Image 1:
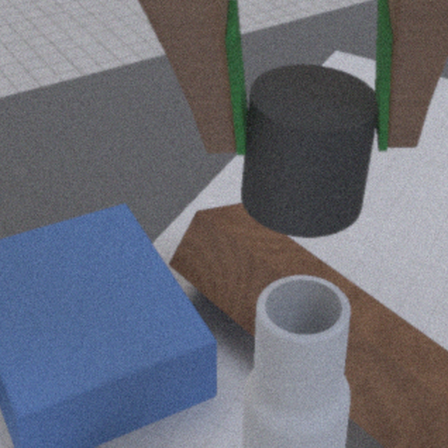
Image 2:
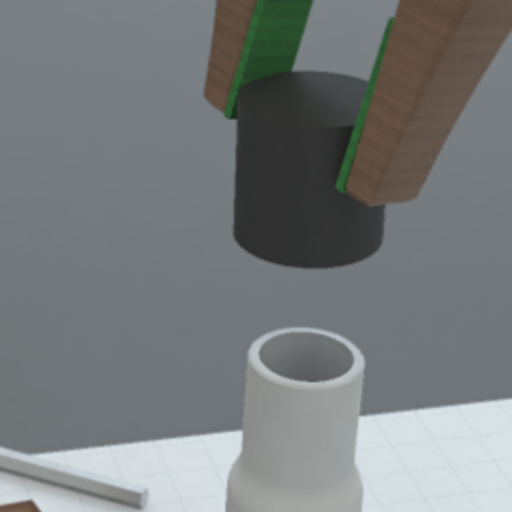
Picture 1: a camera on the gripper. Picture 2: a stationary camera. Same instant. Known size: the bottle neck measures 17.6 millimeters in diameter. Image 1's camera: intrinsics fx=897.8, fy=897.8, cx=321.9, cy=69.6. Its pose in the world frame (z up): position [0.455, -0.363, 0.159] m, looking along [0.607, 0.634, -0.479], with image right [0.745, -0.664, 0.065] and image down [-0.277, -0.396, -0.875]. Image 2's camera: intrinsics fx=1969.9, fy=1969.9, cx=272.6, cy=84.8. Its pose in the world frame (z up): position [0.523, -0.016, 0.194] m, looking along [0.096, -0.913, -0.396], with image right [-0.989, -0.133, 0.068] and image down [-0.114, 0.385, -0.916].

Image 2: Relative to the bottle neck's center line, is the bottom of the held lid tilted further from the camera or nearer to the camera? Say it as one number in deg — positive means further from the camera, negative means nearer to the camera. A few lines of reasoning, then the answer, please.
If it were straight, the held lid would be seen about 62° from end-on
It's seen about 65° from end-on
Its top leans 65 - 62 = 3° further from the camera, so its bottom points nearer to the camera
So: -3
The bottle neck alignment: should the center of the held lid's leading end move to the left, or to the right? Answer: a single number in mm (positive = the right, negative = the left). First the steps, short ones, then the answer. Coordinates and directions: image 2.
Bottom at [308, 236], bottle neck at [306, 356]
Gap along the axis ≈ 22.1 mm
Pushed straight on, it lands at [296, 367]
Its miss has a component of 8.5 px to the left
Scale that way ≈ 6.68 px/mm
Offset = 8.5 / 6.68 = 1.3 mm
So: 1.3
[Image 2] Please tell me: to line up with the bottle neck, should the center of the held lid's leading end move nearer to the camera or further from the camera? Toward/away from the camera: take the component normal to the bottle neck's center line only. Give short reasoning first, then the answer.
Image 2: bottom at [308, 236], bottle neck at [306, 356]
Image 1: bottom at [301, 199], bottle neck at [303, 306]
Let g be the gap along the axis, d the offset away from image 2's camera, and s the offset to the right in image 2
s ≈ -1.3 mm
In image 2 it looks 17.1 mm out along the axis: 0.86 g + 0.52 d = 17.1
In image 1 it looks 18.3 mm out along the axis: 0.73 g - 0.46 d - 0.51 s = 18.3
Solving: g = 22.0 mm, d = -3.5 mm
So: Further
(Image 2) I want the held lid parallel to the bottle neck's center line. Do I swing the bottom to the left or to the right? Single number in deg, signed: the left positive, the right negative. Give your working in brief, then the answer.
Bottom at [308, 236]
20 mm back along its center line: [314, 107]
If it were straight, that would be at [318, 110]
The difference has a component of 4.7 px to the left
At about 7.11 px/mm, that's 4.7 / 7.11 = 0.7 mm
Its top leans asin(0.7 / 20) = 2° that way, so its bottom points to the right
So: 2
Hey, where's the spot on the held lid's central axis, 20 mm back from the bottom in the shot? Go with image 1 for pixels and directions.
[314, 103]
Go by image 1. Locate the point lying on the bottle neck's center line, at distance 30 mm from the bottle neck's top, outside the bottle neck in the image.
[313, 174]
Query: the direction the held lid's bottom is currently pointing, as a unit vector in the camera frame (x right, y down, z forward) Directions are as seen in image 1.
[-0.12, 0.87, 0.48]
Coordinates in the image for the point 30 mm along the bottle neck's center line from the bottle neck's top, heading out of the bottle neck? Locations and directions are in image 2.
[321, 177]
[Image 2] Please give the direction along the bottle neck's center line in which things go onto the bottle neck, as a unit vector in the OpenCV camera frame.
[-0.07, 0.92, 0.40]
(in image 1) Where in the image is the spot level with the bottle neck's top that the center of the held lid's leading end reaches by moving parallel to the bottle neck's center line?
[295, 293]
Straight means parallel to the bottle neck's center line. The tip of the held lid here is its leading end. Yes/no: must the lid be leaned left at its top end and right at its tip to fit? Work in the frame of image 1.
yes
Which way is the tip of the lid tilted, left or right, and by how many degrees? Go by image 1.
Left, 3 degrees
